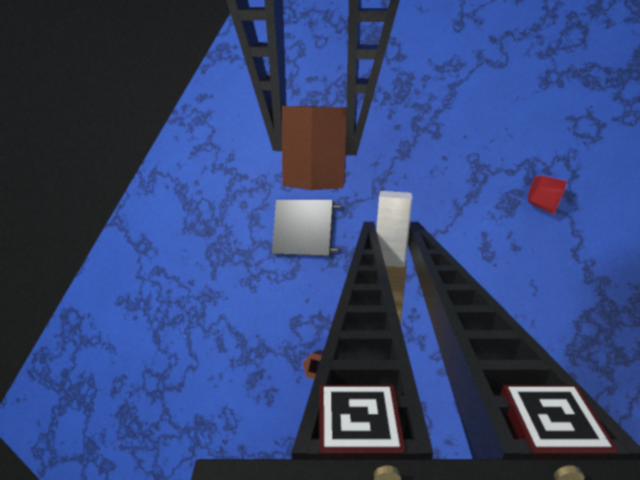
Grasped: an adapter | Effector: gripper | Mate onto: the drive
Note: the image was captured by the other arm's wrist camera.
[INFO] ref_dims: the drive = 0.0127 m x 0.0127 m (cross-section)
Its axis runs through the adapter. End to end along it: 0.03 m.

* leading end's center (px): (314, 184)
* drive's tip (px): (395, 194)
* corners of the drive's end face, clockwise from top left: (380, 190), (411, 192), (412, 199), (379, 196)
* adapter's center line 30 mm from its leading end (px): (316, 106)
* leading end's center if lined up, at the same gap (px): (396, 189)
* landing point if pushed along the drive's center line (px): (314, 189)
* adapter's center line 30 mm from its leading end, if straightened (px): (317, 106)
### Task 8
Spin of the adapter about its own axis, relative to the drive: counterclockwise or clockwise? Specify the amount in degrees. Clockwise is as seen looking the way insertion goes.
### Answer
clockwise, 26°
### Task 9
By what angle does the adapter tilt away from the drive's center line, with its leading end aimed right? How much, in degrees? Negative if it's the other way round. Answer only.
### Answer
+1
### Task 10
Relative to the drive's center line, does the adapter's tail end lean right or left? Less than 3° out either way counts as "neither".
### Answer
neither
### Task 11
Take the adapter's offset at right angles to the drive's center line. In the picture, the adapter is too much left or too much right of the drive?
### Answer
Too much left
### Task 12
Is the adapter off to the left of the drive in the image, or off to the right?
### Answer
It's off to the left.
